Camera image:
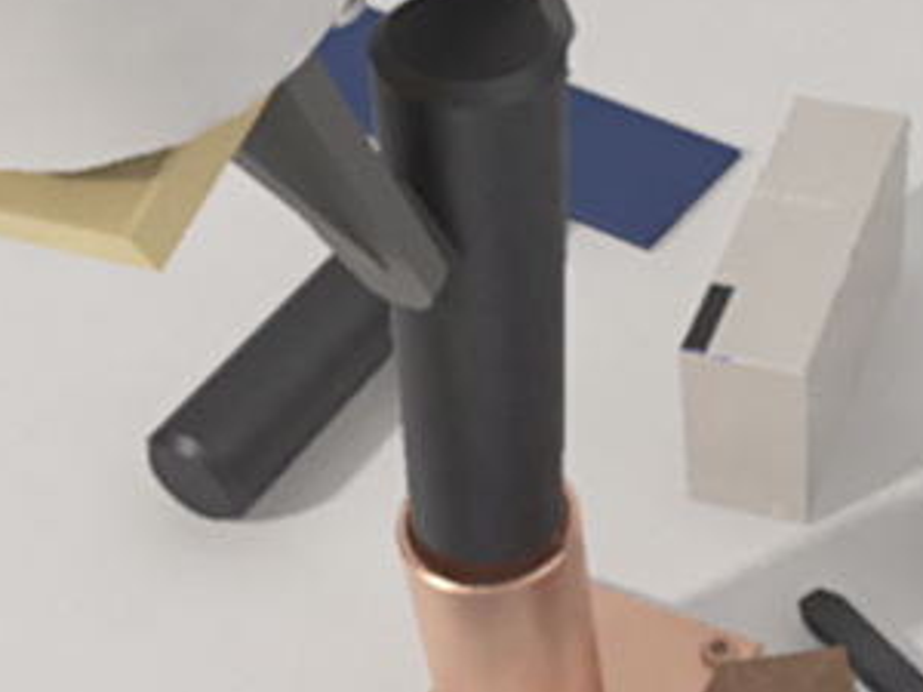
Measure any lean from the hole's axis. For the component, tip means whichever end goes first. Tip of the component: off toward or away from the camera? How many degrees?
Away, 2°
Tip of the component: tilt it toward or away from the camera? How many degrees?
Toward, 2°
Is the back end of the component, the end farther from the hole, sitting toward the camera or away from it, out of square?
Toward the camera
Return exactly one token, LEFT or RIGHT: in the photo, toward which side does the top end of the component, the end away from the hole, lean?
RIGHT
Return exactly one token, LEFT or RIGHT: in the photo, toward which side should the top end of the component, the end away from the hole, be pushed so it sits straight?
LEFT
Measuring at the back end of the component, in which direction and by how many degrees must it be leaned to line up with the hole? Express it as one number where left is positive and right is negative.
+5°
